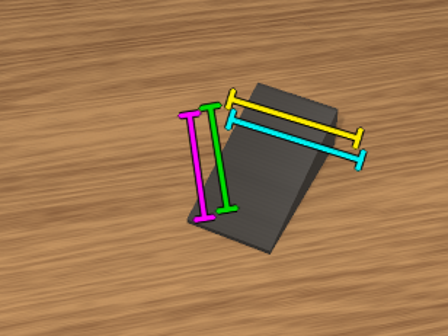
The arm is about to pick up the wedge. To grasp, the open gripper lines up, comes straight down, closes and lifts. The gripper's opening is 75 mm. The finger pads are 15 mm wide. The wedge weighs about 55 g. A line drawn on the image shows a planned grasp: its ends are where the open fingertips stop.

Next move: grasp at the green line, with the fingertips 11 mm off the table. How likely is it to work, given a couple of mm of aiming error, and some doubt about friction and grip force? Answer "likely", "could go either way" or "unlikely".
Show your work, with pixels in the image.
Open fingertips: (210, 106) and (227, 209)
Way in: clear.
The fingers overlap it by 6 mm from their tips.
They meet a corner or a slope.
That's too steep for friction to hold.
Answer: unlikely
